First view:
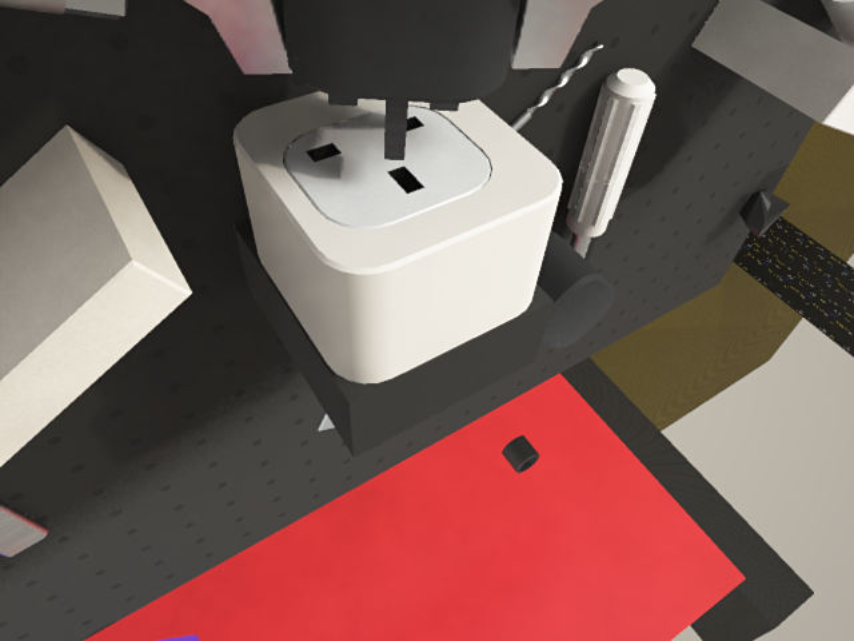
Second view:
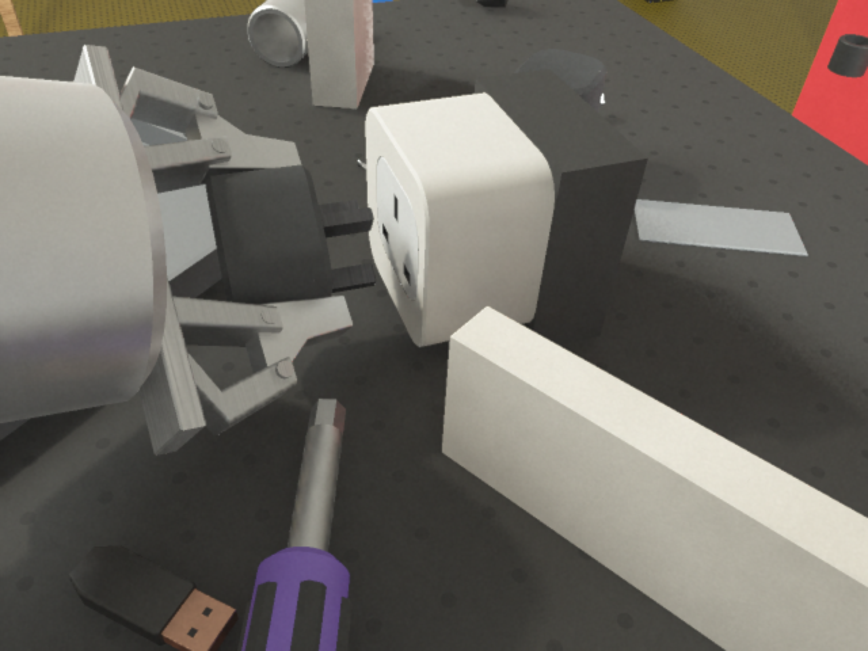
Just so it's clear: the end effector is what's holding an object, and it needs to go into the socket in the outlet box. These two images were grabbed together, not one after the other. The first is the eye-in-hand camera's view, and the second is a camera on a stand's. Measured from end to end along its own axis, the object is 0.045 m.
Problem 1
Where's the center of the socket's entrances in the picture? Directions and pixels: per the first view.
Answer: (388, 160)
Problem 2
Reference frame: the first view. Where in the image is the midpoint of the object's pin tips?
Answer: (393, 128)
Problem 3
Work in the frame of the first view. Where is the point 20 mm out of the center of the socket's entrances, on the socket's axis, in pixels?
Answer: (388, 77)
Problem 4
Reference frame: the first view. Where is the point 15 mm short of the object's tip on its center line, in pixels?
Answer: (397, 61)
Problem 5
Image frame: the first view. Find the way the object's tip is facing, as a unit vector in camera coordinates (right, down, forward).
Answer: [-0.08, 0.65, 0.76]
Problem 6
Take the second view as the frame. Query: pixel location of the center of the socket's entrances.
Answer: (396, 228)
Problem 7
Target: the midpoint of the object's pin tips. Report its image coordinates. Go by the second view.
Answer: (369, 229)
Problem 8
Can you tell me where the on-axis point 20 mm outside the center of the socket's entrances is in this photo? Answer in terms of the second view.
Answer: (332, 240)
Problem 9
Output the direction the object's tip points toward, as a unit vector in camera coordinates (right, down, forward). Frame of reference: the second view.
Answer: [0.95, -0.18, 0.24]
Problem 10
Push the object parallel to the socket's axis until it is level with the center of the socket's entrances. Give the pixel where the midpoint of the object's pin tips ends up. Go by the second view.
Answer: (394, 225)
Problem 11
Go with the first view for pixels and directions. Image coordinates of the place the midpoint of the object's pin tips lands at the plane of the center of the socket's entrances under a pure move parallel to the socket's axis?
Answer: (393, 160)
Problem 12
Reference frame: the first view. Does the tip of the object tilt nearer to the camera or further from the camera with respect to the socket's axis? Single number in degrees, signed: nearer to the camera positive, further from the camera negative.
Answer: +1
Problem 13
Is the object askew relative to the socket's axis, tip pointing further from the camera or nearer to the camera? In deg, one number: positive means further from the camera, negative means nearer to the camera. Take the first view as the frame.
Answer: -1
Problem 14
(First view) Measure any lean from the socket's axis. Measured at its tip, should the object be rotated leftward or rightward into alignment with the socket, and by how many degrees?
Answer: Rightward, 2°
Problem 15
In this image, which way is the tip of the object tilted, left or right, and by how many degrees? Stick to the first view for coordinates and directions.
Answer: Left, 2 degrees
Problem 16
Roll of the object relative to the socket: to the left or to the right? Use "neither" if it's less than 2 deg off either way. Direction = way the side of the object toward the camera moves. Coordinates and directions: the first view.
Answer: Left
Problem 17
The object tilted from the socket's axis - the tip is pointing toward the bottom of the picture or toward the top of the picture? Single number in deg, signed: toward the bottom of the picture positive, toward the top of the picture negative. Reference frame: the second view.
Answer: +1
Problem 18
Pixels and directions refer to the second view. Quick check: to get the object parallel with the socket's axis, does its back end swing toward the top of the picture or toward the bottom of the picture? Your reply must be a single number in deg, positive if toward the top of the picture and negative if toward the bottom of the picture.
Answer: -1
